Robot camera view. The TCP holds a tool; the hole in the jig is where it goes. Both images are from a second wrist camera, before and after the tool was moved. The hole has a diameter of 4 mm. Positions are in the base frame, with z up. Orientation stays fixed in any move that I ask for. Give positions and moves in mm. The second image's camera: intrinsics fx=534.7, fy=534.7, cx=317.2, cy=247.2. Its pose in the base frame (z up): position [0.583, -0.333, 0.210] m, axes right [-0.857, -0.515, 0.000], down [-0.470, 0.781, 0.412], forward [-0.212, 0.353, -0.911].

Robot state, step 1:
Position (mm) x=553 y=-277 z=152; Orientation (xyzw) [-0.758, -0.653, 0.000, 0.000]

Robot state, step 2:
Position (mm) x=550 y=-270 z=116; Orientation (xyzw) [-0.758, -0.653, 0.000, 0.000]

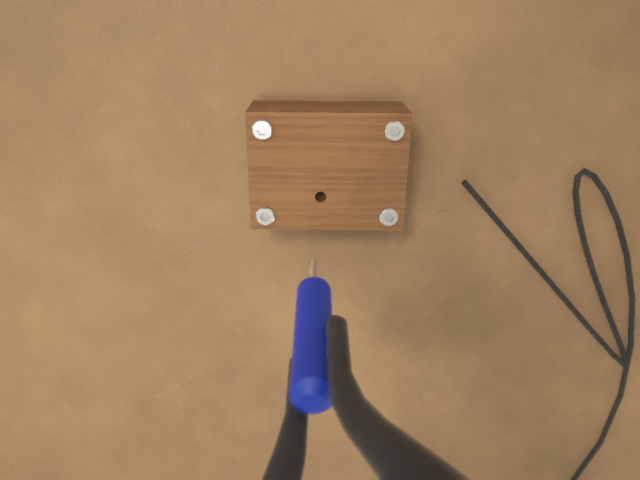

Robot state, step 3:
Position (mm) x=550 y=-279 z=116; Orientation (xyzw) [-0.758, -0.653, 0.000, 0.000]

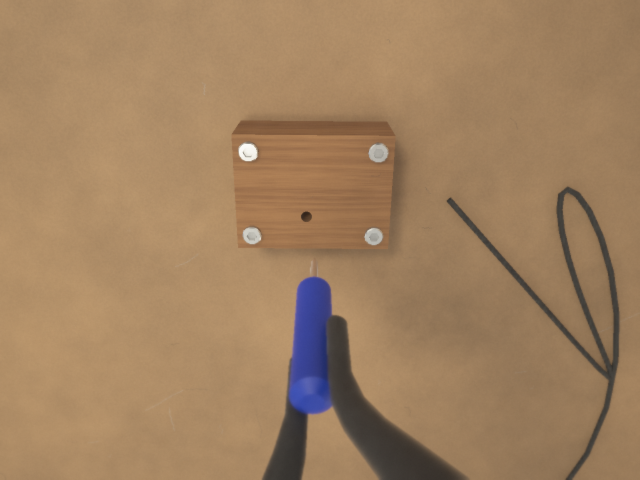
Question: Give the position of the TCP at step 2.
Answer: x=550 y=-270 z=116
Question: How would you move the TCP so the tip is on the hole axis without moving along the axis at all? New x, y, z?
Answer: x=550 y=-273 z=116
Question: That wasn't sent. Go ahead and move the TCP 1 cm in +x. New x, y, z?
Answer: x=560 y=-279 z=116
